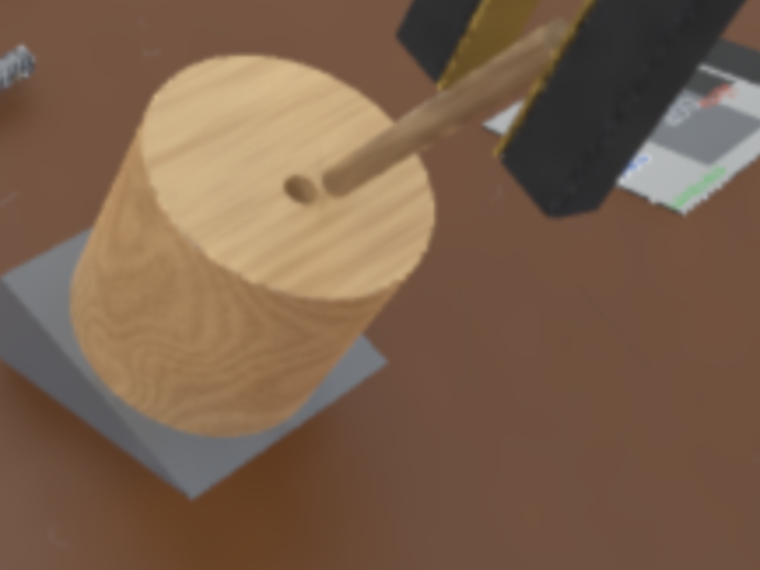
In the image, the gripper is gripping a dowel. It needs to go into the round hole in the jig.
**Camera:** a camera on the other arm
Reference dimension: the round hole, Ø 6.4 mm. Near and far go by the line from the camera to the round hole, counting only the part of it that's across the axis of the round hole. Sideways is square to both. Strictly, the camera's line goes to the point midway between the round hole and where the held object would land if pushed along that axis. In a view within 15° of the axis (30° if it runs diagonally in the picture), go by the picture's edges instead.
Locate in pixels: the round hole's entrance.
(301, 189)

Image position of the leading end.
(336, 182)

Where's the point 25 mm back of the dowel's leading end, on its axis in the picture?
(421, 128)

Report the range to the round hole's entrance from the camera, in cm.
24.2 cm

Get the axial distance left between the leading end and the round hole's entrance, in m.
0.001

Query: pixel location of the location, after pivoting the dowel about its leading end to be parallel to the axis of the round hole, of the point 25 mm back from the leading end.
(403, 81)

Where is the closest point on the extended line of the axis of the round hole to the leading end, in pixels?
(303, 185)

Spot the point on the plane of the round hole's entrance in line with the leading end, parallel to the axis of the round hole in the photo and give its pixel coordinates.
(333, 185)

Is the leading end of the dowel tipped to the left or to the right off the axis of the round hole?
left

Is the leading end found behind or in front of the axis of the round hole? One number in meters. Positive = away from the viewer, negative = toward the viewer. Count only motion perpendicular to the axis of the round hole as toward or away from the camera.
0.005

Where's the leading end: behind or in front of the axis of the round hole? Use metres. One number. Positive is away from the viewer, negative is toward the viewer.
0.005

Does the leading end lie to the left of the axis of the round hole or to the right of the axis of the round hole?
right

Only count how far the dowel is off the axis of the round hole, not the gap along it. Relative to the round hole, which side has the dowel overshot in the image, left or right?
Right

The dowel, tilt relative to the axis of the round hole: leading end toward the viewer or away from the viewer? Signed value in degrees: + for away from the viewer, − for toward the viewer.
13
